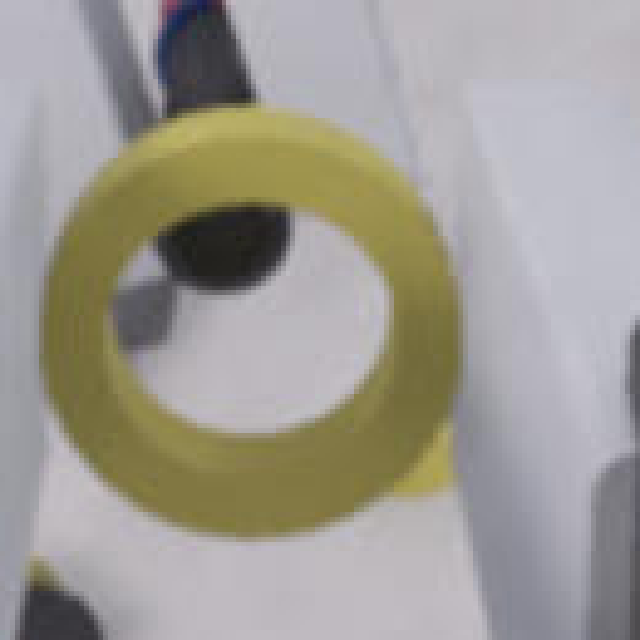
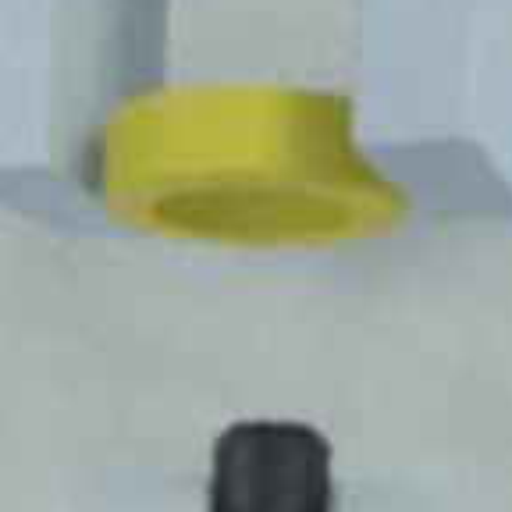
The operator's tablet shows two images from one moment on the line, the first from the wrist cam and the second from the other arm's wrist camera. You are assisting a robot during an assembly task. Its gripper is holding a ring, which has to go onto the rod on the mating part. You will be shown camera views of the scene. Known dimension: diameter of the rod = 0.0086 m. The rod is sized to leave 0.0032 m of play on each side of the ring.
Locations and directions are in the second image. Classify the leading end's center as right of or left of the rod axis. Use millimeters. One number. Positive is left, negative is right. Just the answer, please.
+2
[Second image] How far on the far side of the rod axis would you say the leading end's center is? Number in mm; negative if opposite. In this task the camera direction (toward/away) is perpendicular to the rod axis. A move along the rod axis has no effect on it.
-1
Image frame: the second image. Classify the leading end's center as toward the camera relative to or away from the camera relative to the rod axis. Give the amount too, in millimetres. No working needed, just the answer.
toward, 1 mm
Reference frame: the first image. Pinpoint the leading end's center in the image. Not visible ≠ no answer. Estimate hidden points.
[250, 302]
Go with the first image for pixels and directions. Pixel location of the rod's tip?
[221, 235]
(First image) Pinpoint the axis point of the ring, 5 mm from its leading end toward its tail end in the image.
[250, 334]
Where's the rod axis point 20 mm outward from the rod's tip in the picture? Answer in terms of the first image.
[220, 352]
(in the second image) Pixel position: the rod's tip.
[272, 425]
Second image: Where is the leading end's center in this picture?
[253, 214]
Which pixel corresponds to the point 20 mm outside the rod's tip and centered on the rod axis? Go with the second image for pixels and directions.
[281, 156]
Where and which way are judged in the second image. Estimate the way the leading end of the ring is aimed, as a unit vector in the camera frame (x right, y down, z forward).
[-0.03, 0.99, -0.11]
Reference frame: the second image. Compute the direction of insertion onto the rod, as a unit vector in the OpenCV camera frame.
[-0.03, 0.99, -0.11]
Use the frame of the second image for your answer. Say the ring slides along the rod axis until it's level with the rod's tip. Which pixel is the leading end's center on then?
[246, 423]
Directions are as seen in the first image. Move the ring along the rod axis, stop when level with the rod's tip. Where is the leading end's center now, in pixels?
[248, 216]
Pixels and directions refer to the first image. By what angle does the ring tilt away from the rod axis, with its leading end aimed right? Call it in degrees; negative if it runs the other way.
-0.1
